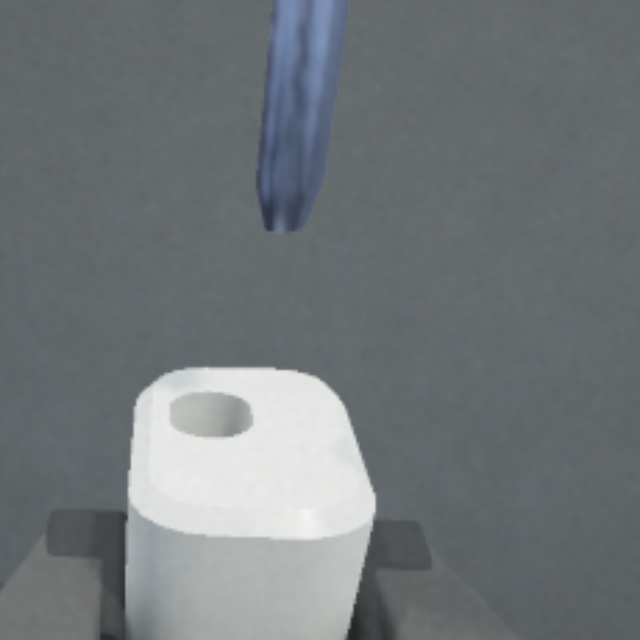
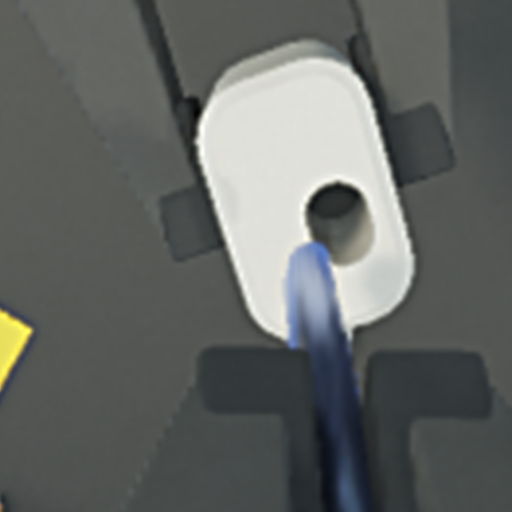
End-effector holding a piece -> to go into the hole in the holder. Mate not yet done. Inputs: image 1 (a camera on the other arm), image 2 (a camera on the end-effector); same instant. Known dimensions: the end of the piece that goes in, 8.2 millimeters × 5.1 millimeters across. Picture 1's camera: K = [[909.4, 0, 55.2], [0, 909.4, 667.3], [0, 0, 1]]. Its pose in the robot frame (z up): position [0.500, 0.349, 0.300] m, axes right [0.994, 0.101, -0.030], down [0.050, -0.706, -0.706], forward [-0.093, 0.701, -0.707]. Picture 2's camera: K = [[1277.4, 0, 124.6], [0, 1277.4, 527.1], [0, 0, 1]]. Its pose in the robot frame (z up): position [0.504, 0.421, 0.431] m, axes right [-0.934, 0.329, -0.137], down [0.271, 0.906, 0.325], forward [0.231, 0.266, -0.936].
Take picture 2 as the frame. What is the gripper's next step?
Tilt the piece's tail end 3° up in the image, pivoting on its leading end. Turn it 29° counterclockwise, as seen from its tail end. Shift the piece 0.5 cm right and 0.2 cm up in the image. Then slide it straight in.
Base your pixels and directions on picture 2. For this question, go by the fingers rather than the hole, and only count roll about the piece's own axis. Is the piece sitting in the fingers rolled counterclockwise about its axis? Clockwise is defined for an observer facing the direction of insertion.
no
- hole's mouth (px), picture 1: (210, 413)
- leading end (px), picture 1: (285, 227)
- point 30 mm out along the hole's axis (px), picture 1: (240, 89)
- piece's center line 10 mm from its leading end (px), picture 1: (299, 103)
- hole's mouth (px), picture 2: (339, 224)
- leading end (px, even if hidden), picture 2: (305, 265)
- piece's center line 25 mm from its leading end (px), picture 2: (315, 329)
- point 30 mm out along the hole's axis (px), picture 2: (352, 274)
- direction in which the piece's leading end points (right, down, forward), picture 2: [0.08, -0.46, 0.89]
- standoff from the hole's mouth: 1.9 cm
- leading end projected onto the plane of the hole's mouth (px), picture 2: (301, 235)
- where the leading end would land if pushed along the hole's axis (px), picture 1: (260, 415)
